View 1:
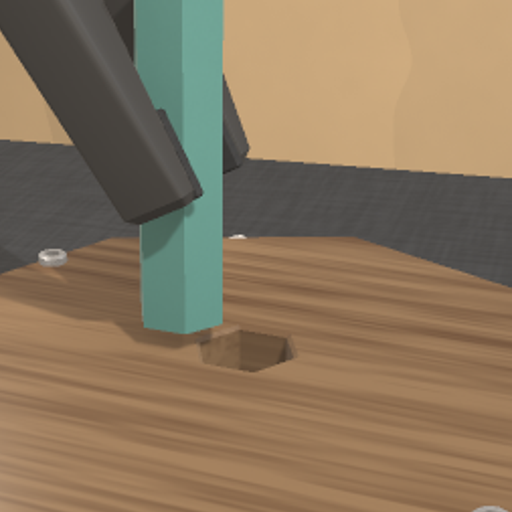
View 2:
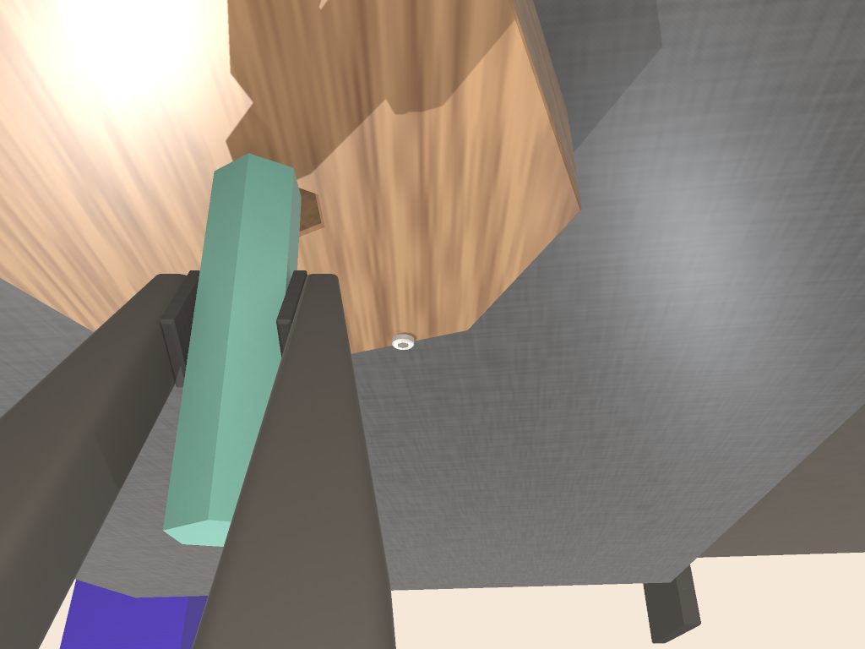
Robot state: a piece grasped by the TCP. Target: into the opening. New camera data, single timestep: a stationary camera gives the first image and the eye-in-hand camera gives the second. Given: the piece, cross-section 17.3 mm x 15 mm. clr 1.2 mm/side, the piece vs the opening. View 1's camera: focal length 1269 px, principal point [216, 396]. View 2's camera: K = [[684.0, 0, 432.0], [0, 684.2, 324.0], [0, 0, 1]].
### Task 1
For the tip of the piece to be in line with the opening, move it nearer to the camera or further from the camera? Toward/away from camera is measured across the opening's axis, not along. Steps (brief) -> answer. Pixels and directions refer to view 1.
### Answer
View 1: tip at [181, 317], opening at [246, 347]
View 2: tip at [259, 185], opening at [277, 211]
Let g be the gap along the axis, d the offset away from view 1's camera, and s the offset to the right in view 1
s ≈ -12.4 mm
In view 1 it looks 5.9 mm out along the axis: 0.9 g + 0.43 d + 0.01 s = 5.9
In view 2 it looks -4.4 mm out along the axis: 0.79 g - 0.4 d + 0.48 s = -4.4
Solving: g = 4.4 mm, d = 4.8 mm
So: Nearer
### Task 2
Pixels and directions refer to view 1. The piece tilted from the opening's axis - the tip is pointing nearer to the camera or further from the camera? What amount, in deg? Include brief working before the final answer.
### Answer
If it were straight, the piece would be seen about 66° from end-on
It's seen about 68° from end-on
Its rear end leans 68 - 66 = 2° further from the camera, so its tip points nearer to the camera
So: Nearer, 2°
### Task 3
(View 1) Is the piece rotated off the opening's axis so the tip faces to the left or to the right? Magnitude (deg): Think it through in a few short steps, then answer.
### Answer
Tip at [181, 317]
50 mm back along its center line: [178, 55]
If it were straight, that would be at [173, 57]
The difference has a component of 4.4 px to the right
At about 5.66 px/mm, that's 4.4 / 5.66 = 0.8 mm
Its rear end leans asin(0.8 / 50) = 1° that way, so its tip points to the left
So: Left, 1°
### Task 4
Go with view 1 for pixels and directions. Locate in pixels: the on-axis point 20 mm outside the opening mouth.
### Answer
[245, 250]
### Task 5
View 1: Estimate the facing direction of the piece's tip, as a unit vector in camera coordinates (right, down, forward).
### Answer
[0.00, 0.90, 0.43]
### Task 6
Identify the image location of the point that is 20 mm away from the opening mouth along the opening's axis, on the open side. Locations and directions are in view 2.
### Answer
[267, 289]
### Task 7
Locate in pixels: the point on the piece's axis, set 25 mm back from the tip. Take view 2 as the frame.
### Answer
[248, 293]
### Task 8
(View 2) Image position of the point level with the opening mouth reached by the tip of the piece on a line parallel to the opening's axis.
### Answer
[261, 168]
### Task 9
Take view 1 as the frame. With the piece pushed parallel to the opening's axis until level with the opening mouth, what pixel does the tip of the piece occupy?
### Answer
[181, 337]
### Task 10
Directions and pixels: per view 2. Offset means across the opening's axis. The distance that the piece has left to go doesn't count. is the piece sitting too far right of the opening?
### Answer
no
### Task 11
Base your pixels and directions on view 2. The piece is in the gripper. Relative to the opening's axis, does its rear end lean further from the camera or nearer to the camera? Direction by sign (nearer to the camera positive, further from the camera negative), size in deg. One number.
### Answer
1
